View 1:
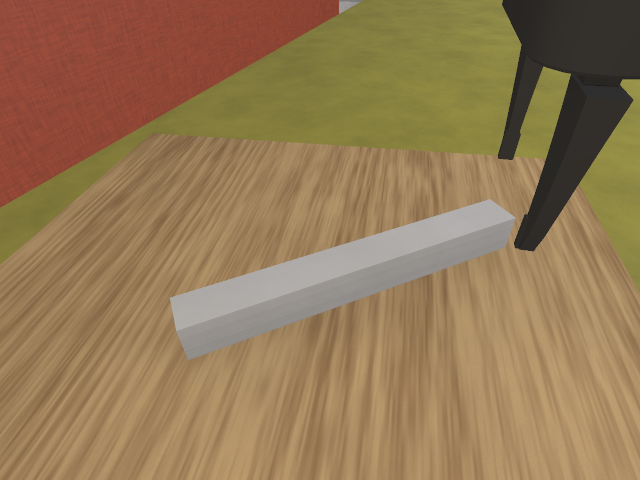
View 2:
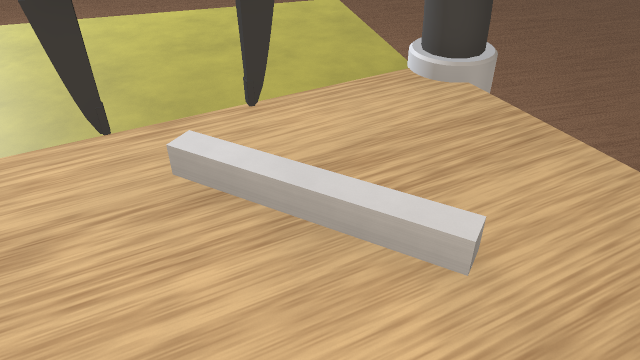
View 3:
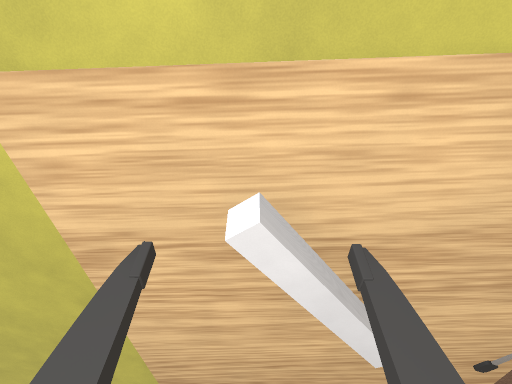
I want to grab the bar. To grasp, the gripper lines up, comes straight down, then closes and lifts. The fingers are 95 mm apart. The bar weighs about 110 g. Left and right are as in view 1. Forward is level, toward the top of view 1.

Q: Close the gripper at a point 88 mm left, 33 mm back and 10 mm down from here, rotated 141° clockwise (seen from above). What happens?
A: The fingers miss it, and close on air.
